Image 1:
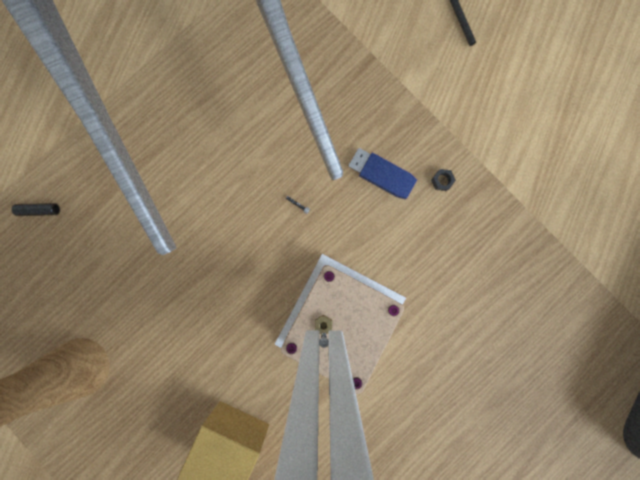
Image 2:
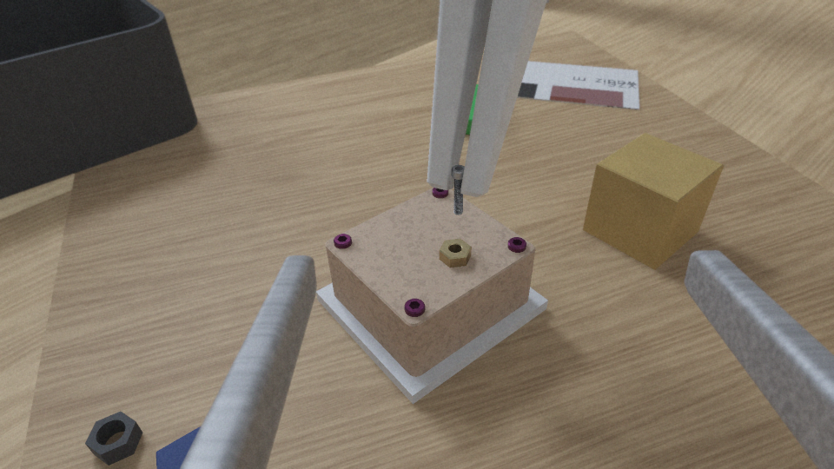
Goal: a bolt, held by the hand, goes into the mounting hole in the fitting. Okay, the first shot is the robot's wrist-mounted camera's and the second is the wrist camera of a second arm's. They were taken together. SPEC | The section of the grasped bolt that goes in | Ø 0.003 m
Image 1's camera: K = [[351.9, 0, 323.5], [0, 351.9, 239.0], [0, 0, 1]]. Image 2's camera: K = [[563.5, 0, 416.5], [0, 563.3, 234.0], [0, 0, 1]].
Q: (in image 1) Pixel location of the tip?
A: (323, 335)
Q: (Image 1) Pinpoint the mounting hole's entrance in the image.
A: (323, 325)
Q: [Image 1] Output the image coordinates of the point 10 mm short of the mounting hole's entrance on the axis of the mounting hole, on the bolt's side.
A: (323, 329)
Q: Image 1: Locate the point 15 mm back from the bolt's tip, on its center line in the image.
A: (324, 341)
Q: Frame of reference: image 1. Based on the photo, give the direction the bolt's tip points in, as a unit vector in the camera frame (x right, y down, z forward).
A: [0.00, 0.07, 1.00]
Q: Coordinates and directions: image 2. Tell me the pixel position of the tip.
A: (458, 212)
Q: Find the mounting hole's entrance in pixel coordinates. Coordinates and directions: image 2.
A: (455, 247)
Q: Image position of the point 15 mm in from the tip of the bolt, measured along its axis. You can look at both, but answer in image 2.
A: (458, 174)
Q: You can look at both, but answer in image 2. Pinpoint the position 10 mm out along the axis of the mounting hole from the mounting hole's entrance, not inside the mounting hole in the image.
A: (455, 225)
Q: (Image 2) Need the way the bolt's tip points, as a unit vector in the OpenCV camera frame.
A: [0.04, 0.75, 0.66]
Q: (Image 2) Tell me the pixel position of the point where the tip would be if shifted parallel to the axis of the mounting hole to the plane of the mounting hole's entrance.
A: (457, 243)
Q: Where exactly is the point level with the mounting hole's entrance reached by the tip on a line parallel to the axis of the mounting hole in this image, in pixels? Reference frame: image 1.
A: (323, 330)
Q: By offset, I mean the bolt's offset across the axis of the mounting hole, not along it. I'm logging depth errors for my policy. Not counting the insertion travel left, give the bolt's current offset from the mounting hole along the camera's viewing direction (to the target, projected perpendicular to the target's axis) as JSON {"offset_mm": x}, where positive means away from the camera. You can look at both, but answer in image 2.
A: {"offset_mm": 2.4}
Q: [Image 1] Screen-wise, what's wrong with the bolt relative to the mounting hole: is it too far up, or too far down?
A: It's too far down on the screen.
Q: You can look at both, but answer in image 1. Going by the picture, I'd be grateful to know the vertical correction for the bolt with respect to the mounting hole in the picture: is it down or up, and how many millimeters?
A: Up, 2.5 mm
